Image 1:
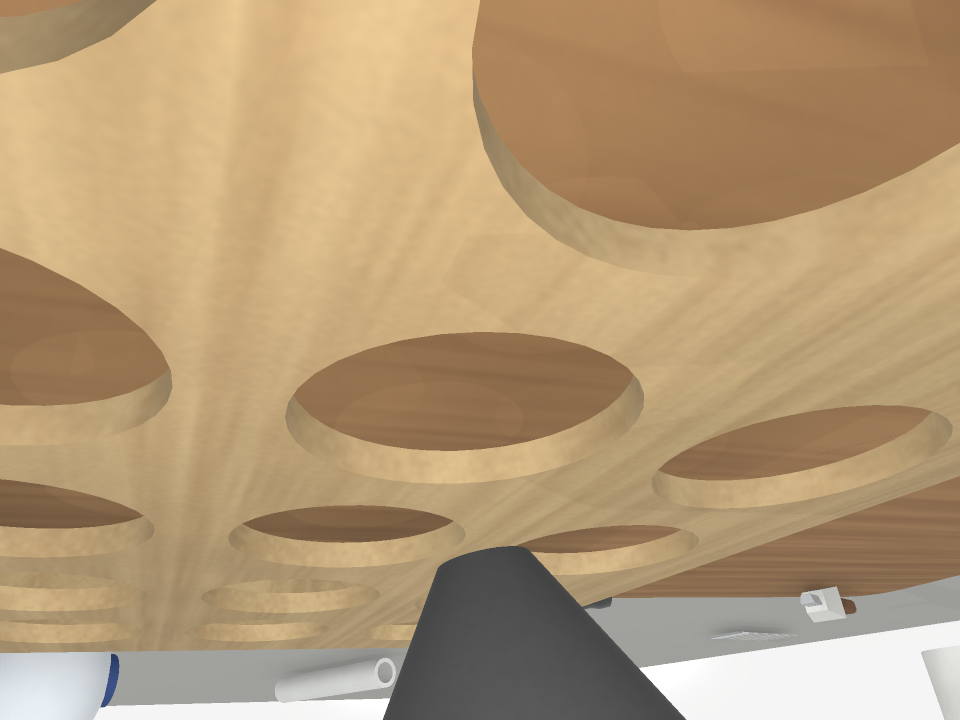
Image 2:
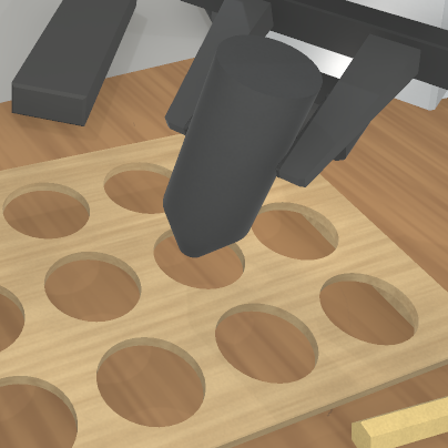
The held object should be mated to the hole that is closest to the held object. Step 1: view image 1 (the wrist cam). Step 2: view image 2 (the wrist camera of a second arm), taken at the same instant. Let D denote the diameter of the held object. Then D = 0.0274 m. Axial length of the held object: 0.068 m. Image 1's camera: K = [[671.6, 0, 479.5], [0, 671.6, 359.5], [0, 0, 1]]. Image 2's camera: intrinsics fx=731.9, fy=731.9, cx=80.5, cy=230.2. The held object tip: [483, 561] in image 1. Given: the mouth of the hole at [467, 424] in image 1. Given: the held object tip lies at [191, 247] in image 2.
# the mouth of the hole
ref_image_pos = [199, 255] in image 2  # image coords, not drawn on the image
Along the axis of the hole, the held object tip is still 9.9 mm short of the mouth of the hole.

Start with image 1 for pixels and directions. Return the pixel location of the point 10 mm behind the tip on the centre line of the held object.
[507, 680]
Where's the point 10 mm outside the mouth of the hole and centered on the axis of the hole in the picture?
[473, 539]
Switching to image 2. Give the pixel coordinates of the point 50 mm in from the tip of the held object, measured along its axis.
[245, 122]
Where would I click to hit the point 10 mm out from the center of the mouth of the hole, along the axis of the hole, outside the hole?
[204, 233]
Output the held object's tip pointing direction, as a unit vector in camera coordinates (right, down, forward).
[-0.18, 0.68, 0.71]
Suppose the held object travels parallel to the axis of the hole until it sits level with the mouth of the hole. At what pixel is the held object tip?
[186, 269]
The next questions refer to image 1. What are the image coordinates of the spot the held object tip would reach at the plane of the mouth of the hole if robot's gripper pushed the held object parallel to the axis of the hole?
[477, 459]
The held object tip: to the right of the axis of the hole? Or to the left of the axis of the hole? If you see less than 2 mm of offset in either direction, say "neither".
neither
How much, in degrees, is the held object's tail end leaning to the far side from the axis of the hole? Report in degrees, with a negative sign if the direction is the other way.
-1
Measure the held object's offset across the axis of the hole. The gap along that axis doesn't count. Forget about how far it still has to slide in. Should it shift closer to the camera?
Yes
